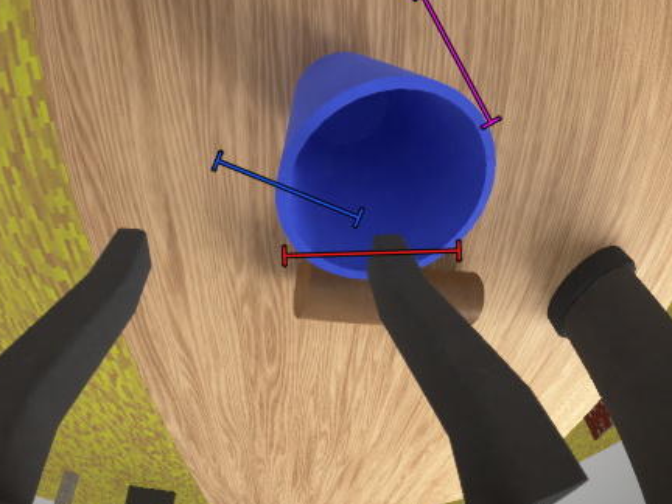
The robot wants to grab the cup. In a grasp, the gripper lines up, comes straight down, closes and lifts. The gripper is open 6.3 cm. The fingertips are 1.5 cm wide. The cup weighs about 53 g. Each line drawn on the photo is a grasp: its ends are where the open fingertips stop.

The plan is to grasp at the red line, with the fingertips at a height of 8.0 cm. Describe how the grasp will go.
It slips out as the fingers close.
